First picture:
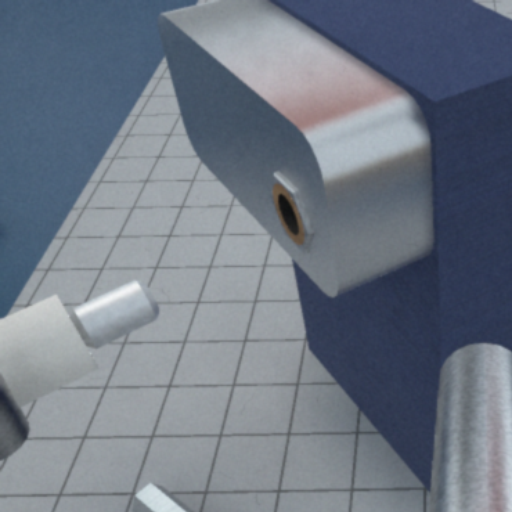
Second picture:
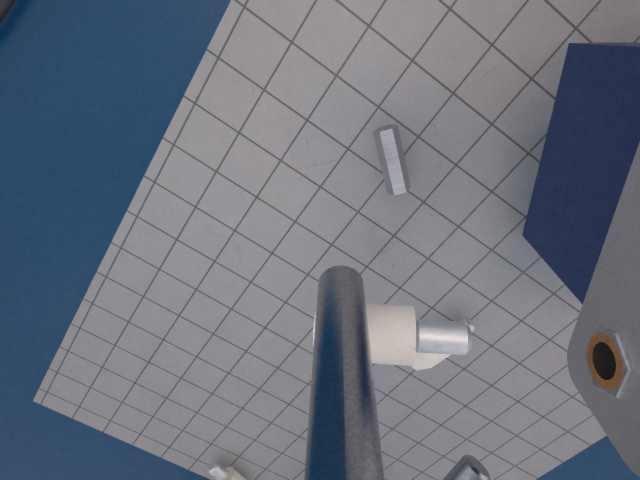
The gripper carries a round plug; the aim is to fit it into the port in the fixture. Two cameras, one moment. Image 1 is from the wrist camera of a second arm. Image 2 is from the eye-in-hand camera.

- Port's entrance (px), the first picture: (288, 214)
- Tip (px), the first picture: (152, 297)
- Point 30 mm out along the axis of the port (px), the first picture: (138, 271)
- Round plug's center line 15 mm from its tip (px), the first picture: (72, 334)
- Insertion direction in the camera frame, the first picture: [0.81, -0.41, 0.41]
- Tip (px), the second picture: (469, 338)
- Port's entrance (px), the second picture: (603, 360)
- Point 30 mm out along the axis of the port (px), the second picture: (473, 357)
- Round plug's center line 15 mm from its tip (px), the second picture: (408, 335)
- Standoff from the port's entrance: 29 mm
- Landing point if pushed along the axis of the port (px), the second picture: (589, 341)
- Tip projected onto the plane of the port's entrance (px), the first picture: (293, 241)

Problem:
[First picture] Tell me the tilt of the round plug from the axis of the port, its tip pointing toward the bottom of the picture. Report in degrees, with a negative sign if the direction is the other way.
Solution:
-4

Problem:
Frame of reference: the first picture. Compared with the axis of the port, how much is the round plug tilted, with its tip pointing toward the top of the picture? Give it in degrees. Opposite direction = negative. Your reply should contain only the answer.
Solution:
4

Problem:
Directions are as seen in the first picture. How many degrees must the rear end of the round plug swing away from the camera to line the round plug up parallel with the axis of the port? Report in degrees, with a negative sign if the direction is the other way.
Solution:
-1

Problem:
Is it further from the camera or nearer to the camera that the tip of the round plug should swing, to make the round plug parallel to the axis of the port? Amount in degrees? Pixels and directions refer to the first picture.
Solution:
1° further

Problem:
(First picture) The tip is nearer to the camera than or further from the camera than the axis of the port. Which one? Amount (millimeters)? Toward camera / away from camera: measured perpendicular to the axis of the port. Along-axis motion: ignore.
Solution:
4 mm further

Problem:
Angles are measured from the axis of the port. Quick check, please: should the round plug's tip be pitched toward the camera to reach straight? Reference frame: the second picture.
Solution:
No

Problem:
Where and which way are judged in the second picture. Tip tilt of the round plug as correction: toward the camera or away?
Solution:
As correction, the tip should be tilted 3° away from the camera.

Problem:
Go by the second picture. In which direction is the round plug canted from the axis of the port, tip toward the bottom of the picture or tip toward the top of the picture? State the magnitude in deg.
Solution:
2° down

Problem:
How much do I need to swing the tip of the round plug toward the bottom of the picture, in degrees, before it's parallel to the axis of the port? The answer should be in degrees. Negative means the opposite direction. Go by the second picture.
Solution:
-2
